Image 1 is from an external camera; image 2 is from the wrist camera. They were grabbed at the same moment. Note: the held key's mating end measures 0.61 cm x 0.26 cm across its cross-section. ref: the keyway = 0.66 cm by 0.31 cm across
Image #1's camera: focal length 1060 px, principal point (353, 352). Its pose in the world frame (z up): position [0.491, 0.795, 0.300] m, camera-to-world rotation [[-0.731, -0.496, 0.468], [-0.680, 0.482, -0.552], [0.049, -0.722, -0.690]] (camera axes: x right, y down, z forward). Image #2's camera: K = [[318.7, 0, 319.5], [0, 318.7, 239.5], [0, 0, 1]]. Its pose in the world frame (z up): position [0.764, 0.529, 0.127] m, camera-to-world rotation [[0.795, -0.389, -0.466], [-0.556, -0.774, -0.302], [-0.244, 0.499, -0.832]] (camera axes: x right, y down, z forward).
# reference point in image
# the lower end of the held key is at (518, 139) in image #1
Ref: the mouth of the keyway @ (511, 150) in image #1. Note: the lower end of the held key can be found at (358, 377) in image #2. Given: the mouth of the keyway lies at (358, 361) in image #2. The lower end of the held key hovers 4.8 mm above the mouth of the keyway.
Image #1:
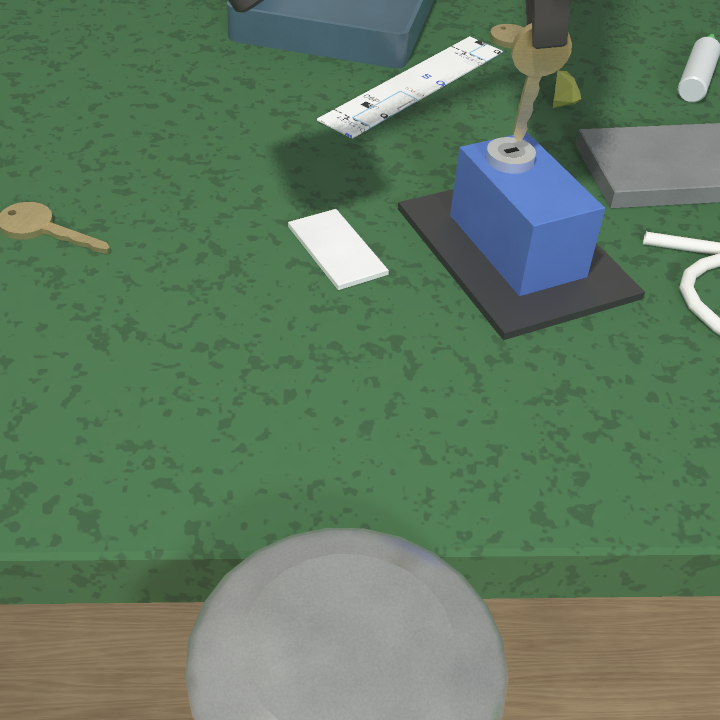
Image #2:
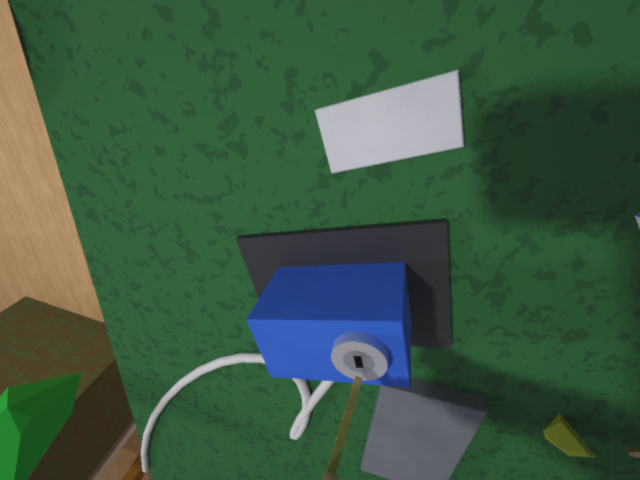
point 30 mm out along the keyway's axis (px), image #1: (522, 89)
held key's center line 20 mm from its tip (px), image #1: (528, 101)
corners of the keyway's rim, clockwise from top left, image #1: (503, 150), (516, 147), (519, 150), (506, 153)
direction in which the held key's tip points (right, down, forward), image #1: [-0.09, 0.65, 0.75]
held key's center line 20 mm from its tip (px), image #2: (343, 430)
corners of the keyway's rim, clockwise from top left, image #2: (353, 355), (361, 355), (364, 368), (356, 367)
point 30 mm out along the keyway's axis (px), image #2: (344, 443)
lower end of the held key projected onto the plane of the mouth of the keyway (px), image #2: (360, 367)
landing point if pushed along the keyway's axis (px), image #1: (516, 148)
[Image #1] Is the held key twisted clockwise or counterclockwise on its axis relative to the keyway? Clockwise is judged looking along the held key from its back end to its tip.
clockwise
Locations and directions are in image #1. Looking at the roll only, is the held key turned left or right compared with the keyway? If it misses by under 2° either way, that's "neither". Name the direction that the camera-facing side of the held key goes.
left
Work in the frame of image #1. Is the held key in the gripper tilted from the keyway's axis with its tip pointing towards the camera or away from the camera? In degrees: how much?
away, 5°
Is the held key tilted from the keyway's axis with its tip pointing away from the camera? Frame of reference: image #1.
yes
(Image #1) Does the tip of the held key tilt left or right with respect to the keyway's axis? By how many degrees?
left, 3°
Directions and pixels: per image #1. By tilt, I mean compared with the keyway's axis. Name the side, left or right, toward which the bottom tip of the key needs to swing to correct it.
right
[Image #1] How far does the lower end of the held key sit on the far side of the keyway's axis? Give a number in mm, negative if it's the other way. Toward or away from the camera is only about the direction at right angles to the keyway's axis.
1.8
